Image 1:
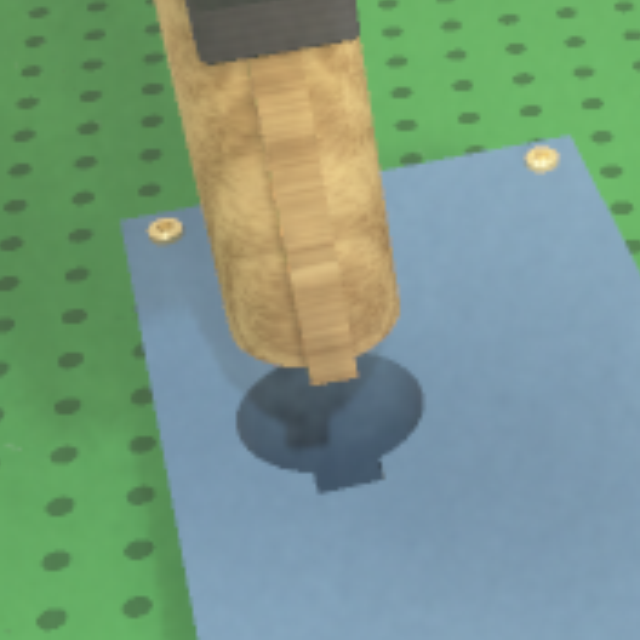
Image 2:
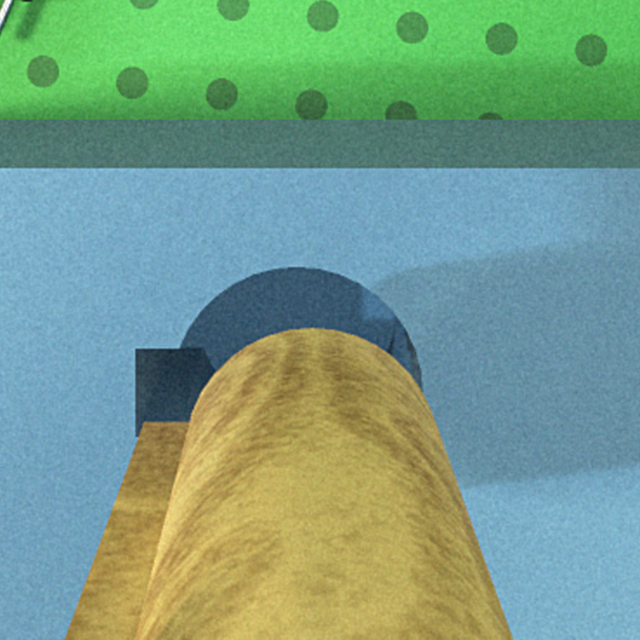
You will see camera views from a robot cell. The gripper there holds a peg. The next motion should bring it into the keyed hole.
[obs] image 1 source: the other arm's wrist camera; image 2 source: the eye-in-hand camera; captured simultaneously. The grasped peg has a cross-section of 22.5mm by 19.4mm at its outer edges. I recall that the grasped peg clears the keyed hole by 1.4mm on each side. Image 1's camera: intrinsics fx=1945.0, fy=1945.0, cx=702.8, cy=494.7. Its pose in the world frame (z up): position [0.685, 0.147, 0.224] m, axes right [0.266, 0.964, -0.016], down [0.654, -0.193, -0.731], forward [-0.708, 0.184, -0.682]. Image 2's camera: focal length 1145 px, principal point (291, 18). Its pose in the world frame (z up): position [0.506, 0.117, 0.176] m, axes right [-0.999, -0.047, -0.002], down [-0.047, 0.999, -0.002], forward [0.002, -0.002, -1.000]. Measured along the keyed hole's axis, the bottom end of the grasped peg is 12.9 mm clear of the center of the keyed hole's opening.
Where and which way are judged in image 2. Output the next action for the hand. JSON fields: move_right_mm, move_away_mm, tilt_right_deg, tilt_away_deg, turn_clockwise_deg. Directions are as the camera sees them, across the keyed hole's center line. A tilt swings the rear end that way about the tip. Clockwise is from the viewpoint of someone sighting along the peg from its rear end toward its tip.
{"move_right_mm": -1.1, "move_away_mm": -0.4, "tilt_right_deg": 0, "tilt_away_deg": 0, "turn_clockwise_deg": 0}
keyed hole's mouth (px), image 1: (330, 409)
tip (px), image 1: (315, 317)
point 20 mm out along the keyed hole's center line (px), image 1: (303, 272)
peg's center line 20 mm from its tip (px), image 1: (287, 168)
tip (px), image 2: (312, 453)
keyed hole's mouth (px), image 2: (296, 392)
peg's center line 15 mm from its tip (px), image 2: (316, 542)
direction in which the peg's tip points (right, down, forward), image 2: [0.00, 0.00, 1.00]
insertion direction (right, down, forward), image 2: [0.00, 0.00, 1.00]
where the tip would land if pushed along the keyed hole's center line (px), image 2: (309, 397)
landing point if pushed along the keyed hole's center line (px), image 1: (332, 403)
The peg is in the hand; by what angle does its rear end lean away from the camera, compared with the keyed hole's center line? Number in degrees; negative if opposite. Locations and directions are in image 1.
0
